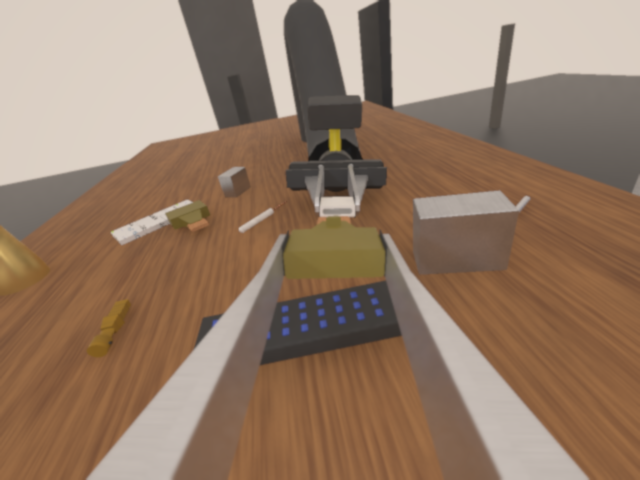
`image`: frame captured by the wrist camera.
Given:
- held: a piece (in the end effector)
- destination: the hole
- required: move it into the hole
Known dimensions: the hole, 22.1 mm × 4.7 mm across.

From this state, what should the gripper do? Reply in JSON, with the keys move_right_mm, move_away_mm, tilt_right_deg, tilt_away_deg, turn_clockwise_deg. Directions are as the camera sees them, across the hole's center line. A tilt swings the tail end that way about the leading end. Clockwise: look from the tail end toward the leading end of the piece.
{"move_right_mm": 2.5, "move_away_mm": 1.2, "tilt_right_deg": 0, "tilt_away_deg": 0, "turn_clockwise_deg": 1}

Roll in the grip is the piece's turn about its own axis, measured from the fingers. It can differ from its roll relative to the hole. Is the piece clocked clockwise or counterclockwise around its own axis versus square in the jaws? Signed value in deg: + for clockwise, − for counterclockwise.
-1
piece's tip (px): (333, 218)
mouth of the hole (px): (337, 211)
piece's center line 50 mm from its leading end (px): (334, 249)
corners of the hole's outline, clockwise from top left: (322, 208), (352, 207), (352, 214), (322, 214)
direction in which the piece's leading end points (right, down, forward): [0.04, -0.38, 0.93]
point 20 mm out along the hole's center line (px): (337, 219)

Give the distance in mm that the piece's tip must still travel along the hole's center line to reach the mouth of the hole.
Hard to tell from this far: about 16 to 39 mm. A closer look would settle it.
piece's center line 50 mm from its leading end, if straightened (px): (334, 249)
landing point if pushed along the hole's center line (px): (333, 209)
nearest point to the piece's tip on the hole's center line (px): (337, 220)
